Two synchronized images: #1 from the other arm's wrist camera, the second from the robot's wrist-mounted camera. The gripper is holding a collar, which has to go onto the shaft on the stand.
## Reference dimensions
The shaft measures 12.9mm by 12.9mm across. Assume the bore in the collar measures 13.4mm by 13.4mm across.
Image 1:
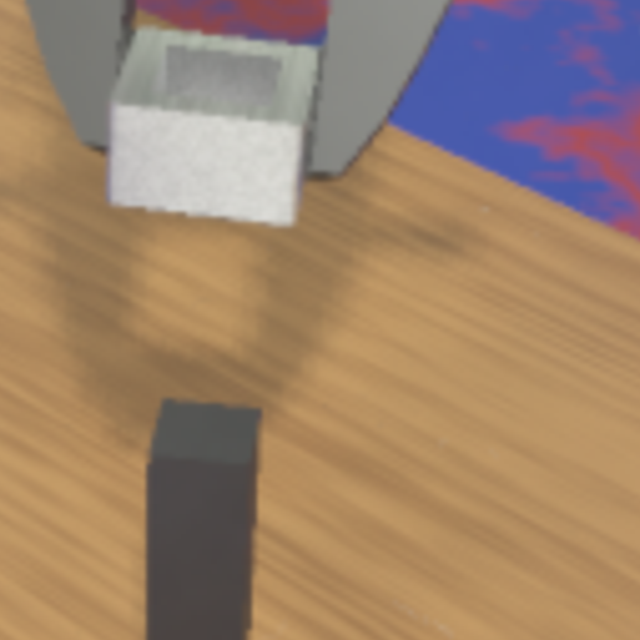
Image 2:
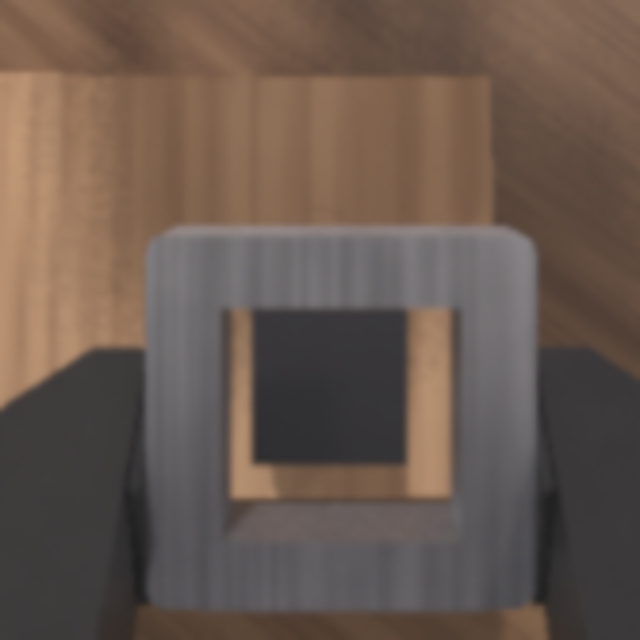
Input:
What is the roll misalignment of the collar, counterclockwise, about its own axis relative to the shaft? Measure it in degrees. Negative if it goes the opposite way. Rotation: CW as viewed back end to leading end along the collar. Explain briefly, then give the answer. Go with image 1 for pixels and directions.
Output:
Across its leading end, its midline runs from (119, 163) to (304, 185)
Matched to the shaft, that would run from (119, 163) to (304, 185)
So it's rolled about 0°
=> 0
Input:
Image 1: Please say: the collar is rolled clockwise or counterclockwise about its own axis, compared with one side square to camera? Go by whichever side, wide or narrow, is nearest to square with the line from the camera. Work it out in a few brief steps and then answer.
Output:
Across its leading end, its midline runs from (119, 163) to (304, 185)
Square to the camera, that would run from (118, 167) to (304, 181)
So it's rolled about 6° clockwise
=> clockwise
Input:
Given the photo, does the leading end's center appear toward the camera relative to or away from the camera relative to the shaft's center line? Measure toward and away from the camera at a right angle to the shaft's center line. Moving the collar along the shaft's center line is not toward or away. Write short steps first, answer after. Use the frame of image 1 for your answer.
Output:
Leading end at (211, 174), shaft at (205, 431)
Gap along the axis ≈ 37.2 mm
Pushed straight on, it lands at (203, 443)
Its miss has a component of 12.6 px toward the camera
Scale that way ≈ 4.49 px/mm
Offset = 12.6 / 4.49 = 2.8 mm
=> toward
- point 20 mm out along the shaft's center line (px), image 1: (209, 293)
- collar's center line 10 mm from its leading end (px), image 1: (217, 92)
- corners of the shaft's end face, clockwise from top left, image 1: (162, 398), (261, 408), (249, 464), (147, 454)
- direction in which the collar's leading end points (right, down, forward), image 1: [-0.07, 0.76, 0.64]
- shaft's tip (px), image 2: (330, 389)
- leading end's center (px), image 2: (341, 397)
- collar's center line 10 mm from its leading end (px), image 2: (341, 421)
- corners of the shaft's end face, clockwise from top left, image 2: (251, 311), (408, 311), (409, 465), (250, 465)
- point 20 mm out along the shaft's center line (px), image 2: (336, 413)
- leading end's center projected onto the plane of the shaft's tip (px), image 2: (327, 355)
